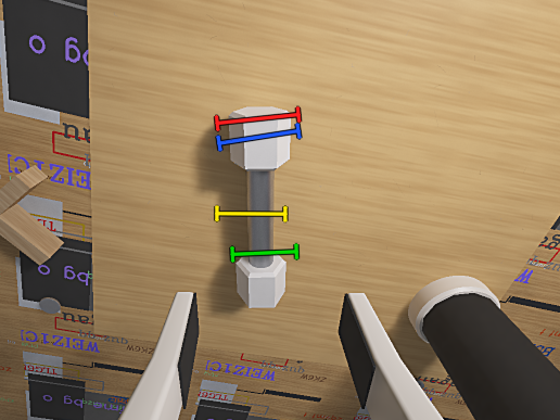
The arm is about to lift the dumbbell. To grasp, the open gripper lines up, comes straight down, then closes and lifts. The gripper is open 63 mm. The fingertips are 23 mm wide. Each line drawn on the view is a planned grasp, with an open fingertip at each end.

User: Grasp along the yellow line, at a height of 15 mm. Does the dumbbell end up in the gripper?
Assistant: Yes.
